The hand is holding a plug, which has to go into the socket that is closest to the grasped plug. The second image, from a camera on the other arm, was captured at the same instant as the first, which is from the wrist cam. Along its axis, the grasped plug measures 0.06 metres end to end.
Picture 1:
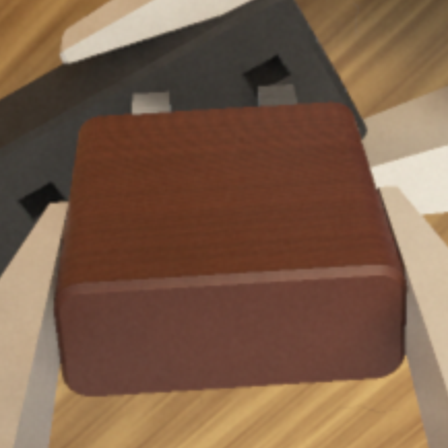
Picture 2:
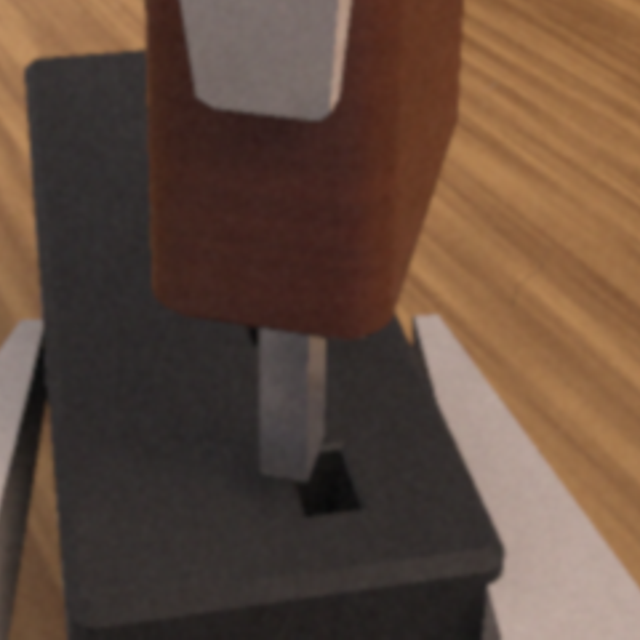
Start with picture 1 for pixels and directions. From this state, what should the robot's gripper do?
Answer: Swing the plug's back end 5° right, pivoting on its tip. Twist it 26° counterclockwise, as seen from its back end. Shift the plug 0.002 m away from the camera. Then push it straight in.
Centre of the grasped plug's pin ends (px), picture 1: (213, 97)
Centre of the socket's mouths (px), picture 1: (214, 105)
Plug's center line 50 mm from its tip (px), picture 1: (228, 284)
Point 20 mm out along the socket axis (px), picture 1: (229, 163)
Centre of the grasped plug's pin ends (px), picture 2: (321, 383)
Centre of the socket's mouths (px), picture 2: (295, 391)
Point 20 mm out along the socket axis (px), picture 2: (299, 206)
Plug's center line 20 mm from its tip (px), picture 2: (324, 185)
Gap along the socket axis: 0.001 m
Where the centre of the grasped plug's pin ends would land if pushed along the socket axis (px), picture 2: (321, 395)
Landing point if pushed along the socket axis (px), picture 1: (212, 93)
